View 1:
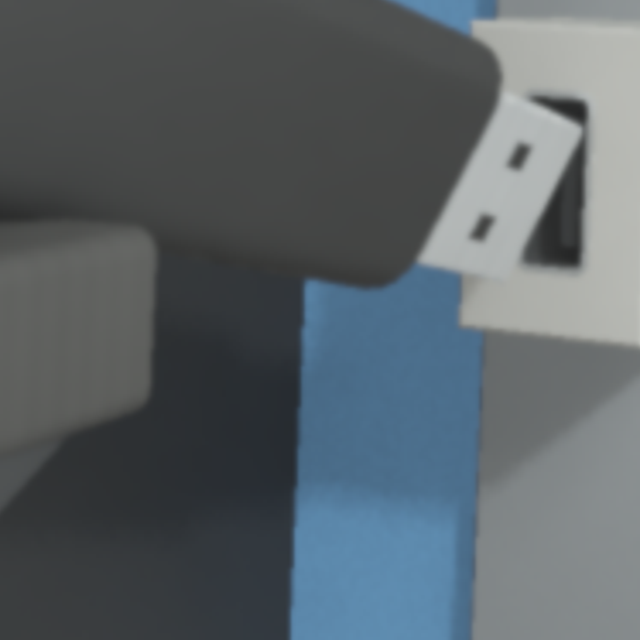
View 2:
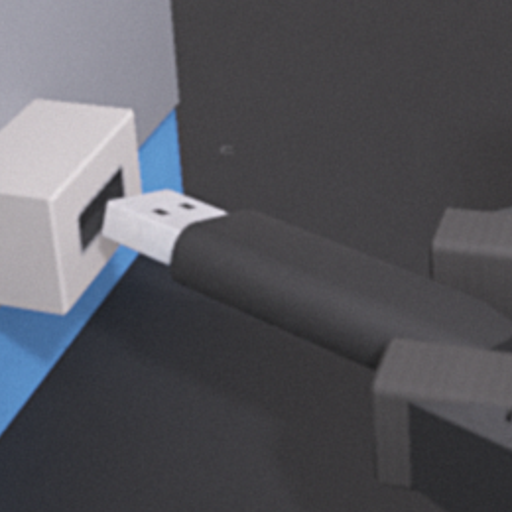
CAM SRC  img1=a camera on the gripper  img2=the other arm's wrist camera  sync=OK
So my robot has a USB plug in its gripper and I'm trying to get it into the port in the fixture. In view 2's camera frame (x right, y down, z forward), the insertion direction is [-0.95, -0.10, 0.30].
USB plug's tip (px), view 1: x=523, y=193
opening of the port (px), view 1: x=554, y=182
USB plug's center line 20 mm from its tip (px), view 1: x=337, y=135
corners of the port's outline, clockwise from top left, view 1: x=527, y=95, x=589, y=99, x=582, y=270, x=520, y=264
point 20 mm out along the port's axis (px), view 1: x=386, y=220
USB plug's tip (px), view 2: x=135, y=211
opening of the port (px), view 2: x=102, y=208
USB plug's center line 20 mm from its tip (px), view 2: x=266, y=266
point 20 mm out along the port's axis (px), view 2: x=253, y=229
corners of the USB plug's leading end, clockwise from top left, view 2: x=106, y=200, x=168, y=188, x=161, y=222, x=100, y=236
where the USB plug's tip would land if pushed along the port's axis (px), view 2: x=103, y=207
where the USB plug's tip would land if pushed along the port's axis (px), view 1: x=554, y=186

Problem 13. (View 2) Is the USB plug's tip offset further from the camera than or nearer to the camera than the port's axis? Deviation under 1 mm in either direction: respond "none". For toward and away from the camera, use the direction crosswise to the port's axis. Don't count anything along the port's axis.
none

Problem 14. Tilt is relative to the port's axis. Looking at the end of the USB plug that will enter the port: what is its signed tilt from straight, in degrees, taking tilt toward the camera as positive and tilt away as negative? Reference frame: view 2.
-12°

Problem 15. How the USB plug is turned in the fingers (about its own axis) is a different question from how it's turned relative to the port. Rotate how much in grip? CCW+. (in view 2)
+19°

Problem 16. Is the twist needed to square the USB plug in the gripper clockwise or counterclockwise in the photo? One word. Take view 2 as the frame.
counterclockwise

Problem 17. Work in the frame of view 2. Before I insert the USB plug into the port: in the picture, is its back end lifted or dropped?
Dropped

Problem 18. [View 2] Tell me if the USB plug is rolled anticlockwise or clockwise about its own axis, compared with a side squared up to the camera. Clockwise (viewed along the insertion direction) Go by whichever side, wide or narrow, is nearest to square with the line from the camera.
anticlockwise

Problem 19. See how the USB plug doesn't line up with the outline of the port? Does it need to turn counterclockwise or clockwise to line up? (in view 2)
counterclockwise

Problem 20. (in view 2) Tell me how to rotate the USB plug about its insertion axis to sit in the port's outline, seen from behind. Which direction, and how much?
Counterclockwise, 19 degrees
